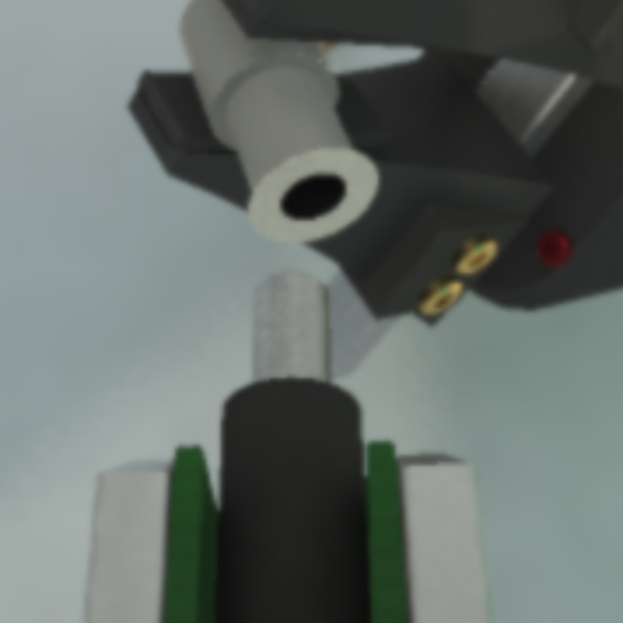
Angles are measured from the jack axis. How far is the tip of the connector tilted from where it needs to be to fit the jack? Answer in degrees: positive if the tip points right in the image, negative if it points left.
+16°
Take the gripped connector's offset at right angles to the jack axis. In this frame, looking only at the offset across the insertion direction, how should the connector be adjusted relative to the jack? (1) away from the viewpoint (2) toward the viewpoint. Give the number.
1
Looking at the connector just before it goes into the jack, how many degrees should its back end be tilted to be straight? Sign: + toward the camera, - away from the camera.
-5°
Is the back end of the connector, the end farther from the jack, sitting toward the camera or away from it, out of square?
Toward the camera
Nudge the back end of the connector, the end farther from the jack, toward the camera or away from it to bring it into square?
Away from it
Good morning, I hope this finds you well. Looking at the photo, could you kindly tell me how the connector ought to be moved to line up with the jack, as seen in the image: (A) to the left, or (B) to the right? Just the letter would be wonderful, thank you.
B
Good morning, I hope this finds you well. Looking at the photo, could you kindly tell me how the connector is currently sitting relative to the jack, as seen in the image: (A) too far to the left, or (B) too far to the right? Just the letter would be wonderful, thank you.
A
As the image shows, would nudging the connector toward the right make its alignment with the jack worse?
No
